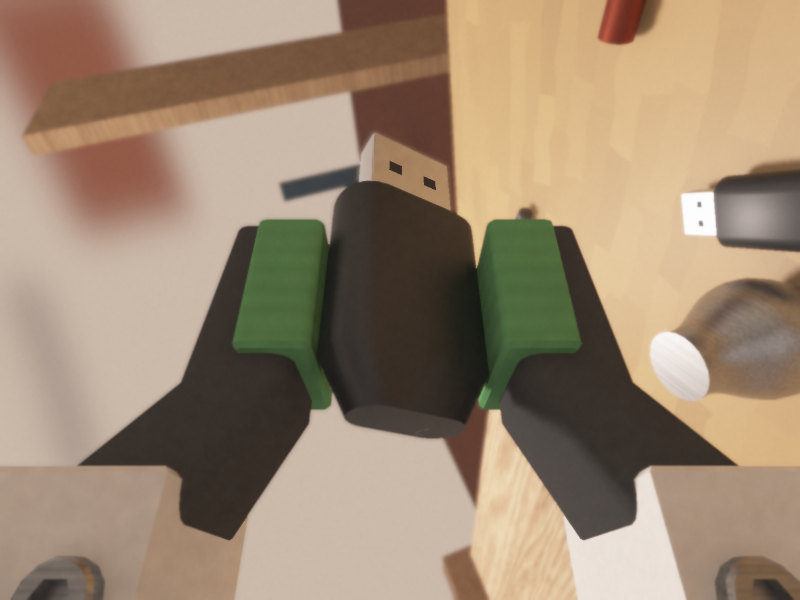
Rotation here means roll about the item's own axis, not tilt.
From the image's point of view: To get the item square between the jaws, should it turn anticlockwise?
yes
